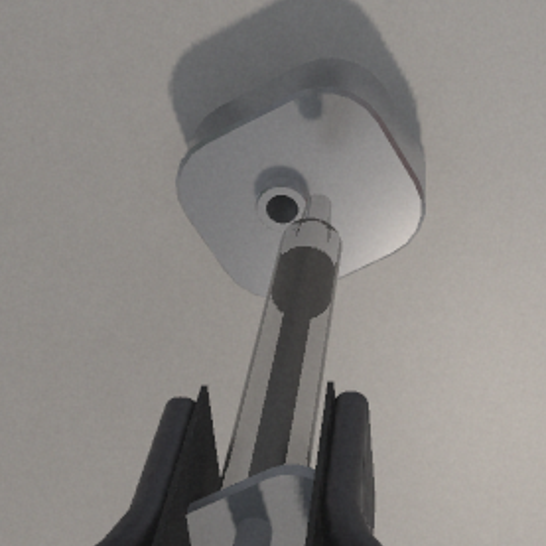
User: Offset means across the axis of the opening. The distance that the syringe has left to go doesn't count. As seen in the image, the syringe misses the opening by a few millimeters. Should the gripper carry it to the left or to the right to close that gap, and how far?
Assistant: To the left, 5.8 mm
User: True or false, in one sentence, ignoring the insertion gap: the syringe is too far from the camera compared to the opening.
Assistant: False, it is not too far from the camera.
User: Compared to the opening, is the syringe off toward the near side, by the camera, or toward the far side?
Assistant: Toward the near side, 7.5 mm.
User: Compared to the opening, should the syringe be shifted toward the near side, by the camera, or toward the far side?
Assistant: Toward the far side, 7.5 mm.
